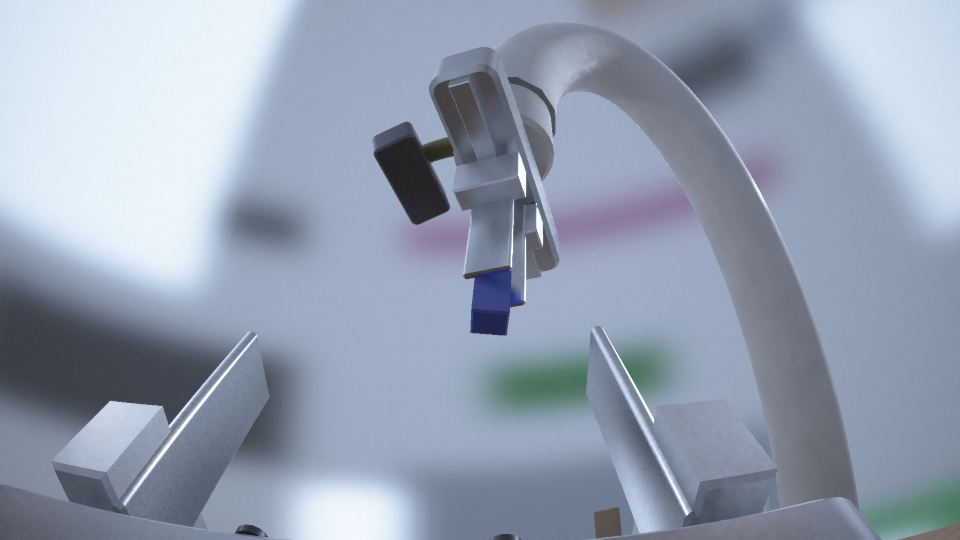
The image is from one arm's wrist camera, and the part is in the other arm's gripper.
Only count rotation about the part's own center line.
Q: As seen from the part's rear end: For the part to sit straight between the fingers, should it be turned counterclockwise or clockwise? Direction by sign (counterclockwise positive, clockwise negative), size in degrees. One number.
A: -21
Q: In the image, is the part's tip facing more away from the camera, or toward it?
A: toward
